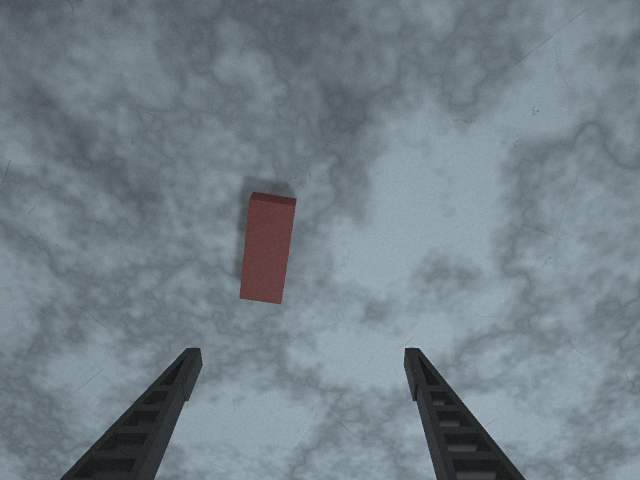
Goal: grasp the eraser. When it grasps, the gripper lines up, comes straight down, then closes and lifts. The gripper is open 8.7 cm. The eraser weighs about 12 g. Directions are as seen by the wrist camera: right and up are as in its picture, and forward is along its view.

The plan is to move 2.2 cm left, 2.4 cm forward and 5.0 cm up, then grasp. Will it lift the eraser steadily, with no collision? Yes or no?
No

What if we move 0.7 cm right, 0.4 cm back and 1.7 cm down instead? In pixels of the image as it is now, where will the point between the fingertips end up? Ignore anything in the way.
(319, 398)

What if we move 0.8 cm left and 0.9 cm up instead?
(283, 335)
